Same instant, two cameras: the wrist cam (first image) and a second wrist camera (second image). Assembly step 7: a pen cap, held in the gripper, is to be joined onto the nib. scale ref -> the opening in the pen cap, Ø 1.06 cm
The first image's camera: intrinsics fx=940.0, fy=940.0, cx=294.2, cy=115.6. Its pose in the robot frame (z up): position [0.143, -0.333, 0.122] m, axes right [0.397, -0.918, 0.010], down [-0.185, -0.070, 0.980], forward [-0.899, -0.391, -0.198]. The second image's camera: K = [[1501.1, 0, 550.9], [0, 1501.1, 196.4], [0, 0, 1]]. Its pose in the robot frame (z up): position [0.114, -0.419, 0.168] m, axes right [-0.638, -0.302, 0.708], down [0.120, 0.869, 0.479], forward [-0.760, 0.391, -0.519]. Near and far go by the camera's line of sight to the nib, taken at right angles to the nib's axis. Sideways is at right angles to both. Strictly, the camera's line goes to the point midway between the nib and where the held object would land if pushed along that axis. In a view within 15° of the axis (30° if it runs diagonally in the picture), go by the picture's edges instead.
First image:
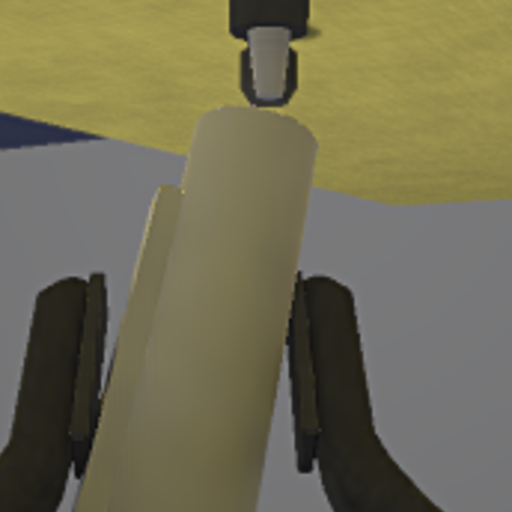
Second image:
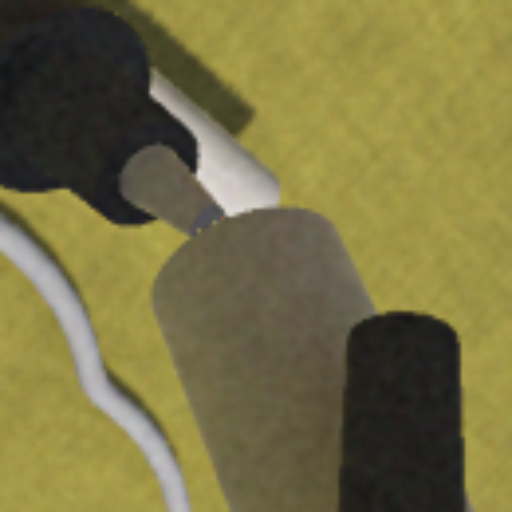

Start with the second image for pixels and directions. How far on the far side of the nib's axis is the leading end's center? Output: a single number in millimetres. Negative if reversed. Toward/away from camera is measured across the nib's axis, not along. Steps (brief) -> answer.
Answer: The second image: leading end at [247, 271], nib at [208, 223]
The first image: leading end at [256, 136], nib at [269, 96]
Let g be the gap along the axis, d the offset away from the second image's camera, and s the offset downward in the second image
s ≈ 0.8 mm
In the second image it looks 4.1 mm out along the axis: 0.76 g + 0.65 d = 4.1
In the first image it looks -1.4 mm across the axis (right is positive): -0.87 d - 0.5 s = -1.4
Solving: g = 4.4 mm, d = 1.1 mm
Final answer: +1.1

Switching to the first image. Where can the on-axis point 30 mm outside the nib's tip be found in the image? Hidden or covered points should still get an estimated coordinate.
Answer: [270, 383]

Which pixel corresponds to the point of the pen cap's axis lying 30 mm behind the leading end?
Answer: [198, 420]

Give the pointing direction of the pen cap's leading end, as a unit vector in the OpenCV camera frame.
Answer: [0.16, -0.85, 0.50]

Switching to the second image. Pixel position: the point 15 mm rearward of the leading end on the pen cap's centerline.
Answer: [325, 451]

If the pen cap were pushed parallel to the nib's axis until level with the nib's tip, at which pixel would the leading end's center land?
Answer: [208, 239]

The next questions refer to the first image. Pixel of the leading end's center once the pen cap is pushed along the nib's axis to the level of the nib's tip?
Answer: [256, 96]

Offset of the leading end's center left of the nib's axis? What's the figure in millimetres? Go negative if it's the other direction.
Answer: +1.4

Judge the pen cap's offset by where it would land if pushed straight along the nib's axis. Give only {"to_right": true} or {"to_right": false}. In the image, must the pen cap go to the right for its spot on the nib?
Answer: {"to_right": true}
